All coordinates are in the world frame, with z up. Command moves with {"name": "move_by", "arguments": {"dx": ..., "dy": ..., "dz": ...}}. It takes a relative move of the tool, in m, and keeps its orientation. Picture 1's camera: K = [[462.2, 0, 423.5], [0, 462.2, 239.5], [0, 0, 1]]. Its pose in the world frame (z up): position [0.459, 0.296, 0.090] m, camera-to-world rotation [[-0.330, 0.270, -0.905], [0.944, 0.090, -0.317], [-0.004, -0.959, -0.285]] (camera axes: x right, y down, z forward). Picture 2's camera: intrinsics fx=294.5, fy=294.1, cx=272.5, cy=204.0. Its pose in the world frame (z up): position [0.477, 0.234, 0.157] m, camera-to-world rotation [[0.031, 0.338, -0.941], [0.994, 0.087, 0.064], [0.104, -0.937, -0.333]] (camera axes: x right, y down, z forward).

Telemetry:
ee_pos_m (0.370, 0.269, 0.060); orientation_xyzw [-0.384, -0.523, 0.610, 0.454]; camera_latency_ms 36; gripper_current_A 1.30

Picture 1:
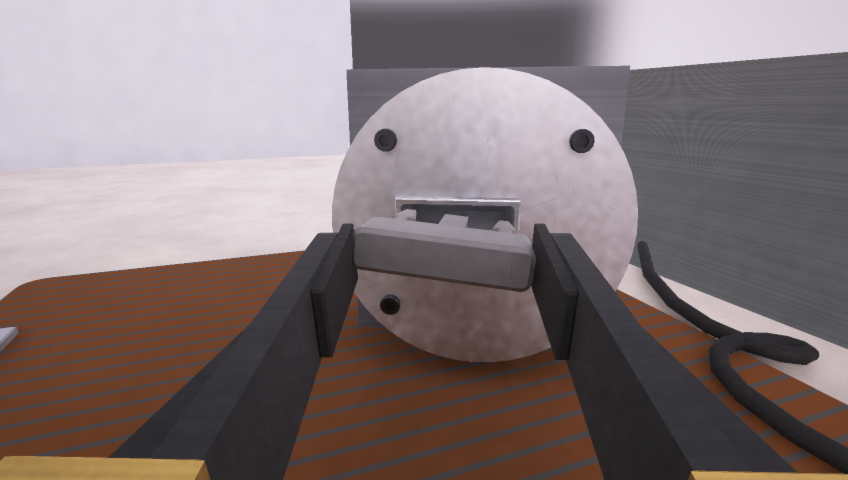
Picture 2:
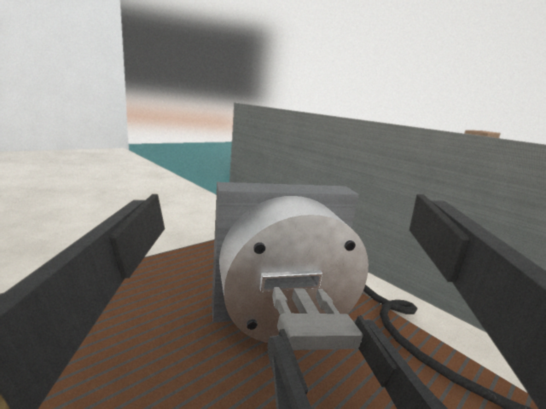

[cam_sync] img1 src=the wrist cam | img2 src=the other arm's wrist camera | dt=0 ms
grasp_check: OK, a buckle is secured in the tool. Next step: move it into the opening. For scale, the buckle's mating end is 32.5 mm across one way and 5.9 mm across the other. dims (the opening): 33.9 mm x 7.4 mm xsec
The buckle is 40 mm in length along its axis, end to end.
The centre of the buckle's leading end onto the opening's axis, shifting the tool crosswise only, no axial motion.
{"name": "move_by", "arguments": {"dx": 0.000, "dy": 0.000, "dz": 0.000}}
